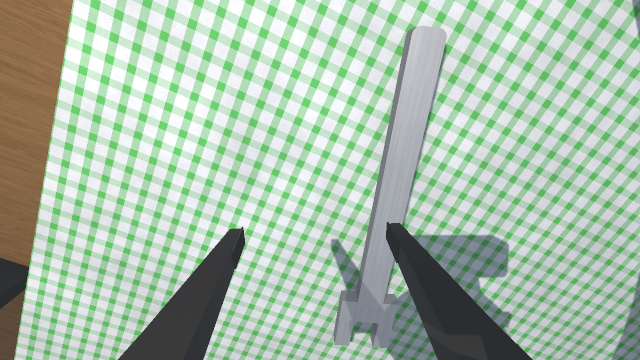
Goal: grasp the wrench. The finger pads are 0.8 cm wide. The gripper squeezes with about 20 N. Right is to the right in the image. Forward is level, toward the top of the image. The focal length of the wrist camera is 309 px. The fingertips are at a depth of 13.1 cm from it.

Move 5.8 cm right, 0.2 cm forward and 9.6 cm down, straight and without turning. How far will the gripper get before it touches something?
All the way

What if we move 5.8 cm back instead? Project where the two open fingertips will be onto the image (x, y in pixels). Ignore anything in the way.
(254, 337) and (377, 332)
